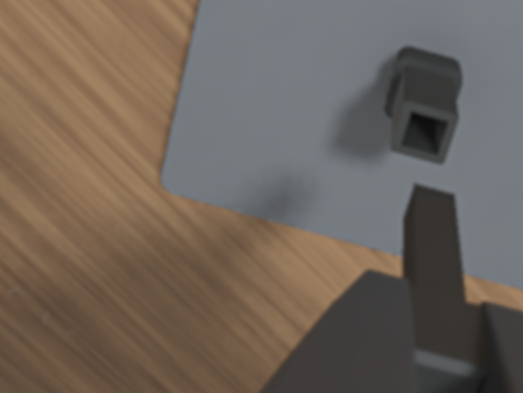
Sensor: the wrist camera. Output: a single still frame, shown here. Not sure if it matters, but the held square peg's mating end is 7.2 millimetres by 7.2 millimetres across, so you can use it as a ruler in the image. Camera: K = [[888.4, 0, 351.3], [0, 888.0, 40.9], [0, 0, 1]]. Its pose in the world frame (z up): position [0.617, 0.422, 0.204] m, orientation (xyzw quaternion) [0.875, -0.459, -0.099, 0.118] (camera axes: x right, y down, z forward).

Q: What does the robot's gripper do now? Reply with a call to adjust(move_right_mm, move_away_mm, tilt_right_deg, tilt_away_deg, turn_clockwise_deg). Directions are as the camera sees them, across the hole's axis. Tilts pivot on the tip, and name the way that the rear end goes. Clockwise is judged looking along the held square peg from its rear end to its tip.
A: adjust(-0.3, -0.1, 0, 0, 0)
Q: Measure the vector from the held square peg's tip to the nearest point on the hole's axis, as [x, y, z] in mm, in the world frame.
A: [-0.1, 0.3, 0.0]
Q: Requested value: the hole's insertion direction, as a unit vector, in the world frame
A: [0.00, 0.00, -1.00]
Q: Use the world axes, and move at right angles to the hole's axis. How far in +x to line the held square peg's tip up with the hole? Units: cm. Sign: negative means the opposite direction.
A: -0.01
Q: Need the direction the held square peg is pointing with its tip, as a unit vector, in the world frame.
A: [0.00, 0.00, -1.00]
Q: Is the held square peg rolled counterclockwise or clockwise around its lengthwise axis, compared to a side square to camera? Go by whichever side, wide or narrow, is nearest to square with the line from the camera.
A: clockwise
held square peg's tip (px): [428, 205]
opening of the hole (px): [424, 133]
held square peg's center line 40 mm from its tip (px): [435, 353]
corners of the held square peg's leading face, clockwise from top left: [414, 181], [455, 193], [442, 229], [402, 218]
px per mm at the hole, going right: 4.9
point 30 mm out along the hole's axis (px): [426, 202]
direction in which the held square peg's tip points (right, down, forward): [0.06, -0.30, 0.95]
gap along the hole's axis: 3.10 cm
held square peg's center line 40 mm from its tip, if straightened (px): [434, 352]
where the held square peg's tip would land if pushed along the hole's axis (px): [425, 133]
